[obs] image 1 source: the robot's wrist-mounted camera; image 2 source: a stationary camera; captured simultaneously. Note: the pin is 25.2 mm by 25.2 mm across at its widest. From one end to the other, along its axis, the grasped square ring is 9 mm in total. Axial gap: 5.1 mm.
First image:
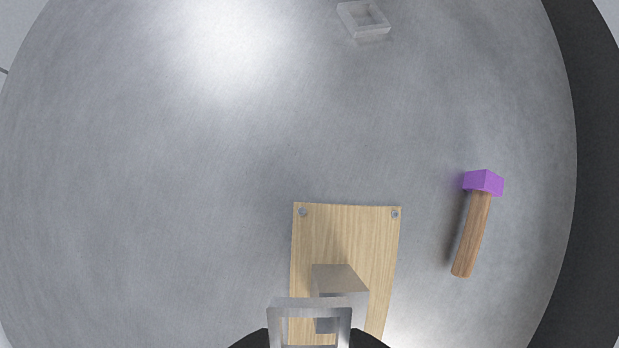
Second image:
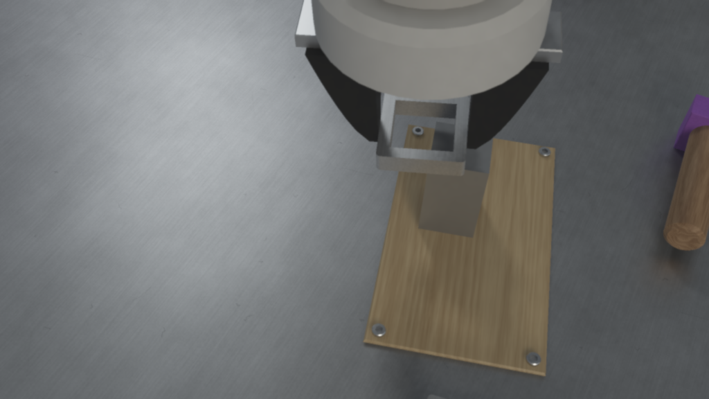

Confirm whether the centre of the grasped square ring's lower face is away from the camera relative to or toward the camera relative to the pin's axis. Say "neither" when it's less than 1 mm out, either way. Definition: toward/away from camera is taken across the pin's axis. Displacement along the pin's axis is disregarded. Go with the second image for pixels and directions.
Toward
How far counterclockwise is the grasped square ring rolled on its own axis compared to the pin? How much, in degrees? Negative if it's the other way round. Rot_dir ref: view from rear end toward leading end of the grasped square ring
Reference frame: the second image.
3.6
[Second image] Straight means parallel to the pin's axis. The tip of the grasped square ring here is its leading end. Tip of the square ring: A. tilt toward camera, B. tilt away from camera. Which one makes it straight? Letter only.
A
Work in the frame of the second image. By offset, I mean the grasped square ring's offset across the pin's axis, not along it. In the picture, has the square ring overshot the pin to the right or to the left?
It has overshot to the left.
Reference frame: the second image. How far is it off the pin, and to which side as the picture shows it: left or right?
16.6 mm to the left
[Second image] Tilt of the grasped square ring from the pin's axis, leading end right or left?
Right
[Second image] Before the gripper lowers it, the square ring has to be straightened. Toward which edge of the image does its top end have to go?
Right
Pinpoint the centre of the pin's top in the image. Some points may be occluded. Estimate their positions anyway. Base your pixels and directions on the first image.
[342, 313]
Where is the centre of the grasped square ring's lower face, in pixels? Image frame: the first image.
[309, 326]
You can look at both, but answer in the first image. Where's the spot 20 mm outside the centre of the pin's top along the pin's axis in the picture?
[352, 336]
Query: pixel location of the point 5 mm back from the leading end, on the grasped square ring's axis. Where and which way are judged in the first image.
[309, 333]
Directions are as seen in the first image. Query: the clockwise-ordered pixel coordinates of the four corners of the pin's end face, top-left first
[319, 292], [370, 291], [363, 331], [315, 333]
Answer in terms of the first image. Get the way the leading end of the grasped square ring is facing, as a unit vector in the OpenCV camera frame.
[0.00, 0.00, 1.00]
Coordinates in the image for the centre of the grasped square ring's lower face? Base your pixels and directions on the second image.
[423, 139]
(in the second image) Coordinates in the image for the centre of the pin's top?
[462, 146]
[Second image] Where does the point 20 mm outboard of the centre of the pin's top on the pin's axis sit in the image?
[469, 113]
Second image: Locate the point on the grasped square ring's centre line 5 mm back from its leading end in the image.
[423, 131]
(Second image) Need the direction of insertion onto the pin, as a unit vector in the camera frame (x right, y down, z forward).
[-0.04, 0.63, 0.77]
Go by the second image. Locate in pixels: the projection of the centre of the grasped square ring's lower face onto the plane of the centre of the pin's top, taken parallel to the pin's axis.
[421, 147]
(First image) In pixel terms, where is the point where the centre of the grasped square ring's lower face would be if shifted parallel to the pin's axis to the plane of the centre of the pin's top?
[308, 321]
